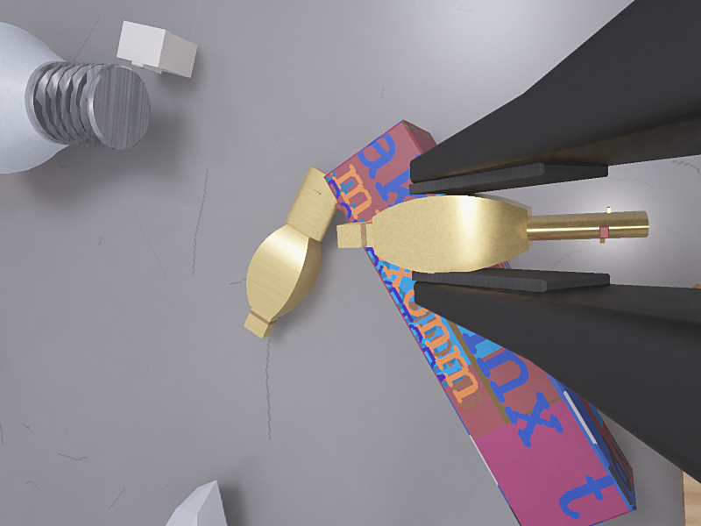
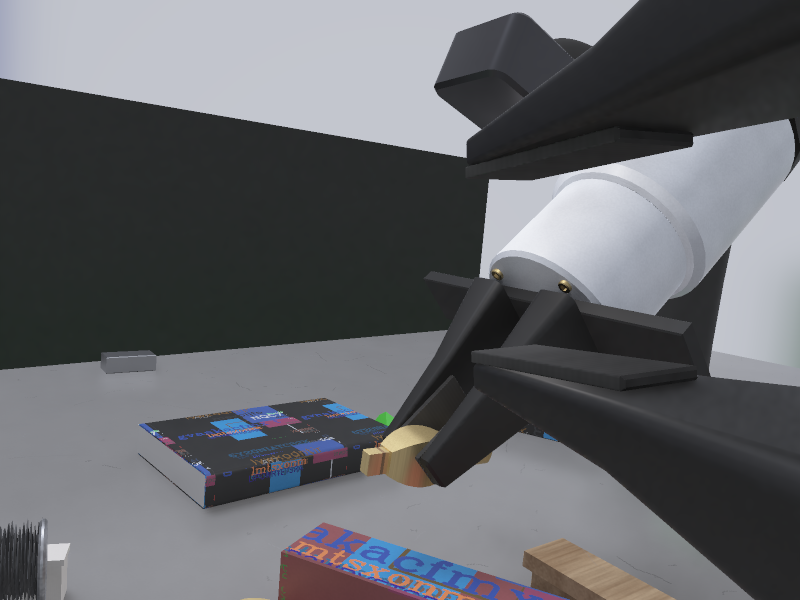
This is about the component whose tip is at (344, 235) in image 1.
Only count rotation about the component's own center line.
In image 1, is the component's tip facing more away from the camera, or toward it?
away
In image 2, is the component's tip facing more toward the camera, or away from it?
toward
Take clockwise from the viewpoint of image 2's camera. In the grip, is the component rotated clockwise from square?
yes
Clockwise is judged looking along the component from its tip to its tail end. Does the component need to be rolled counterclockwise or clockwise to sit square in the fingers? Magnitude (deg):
counterclockwise, 4 degrees
